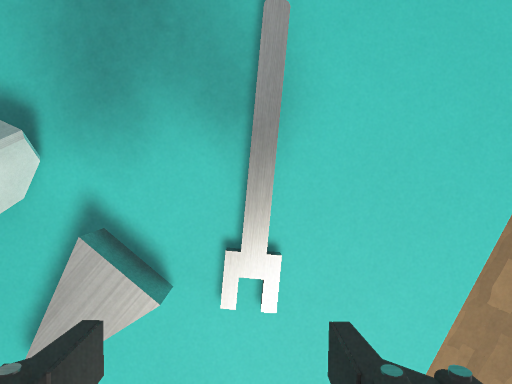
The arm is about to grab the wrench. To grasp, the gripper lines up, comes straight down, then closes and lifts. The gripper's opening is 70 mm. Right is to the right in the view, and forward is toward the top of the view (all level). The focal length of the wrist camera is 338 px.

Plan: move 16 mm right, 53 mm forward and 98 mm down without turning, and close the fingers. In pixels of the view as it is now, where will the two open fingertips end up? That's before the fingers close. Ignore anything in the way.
(200, 176) and (318, 177)

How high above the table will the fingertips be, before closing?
6 mm

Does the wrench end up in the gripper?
Yes.
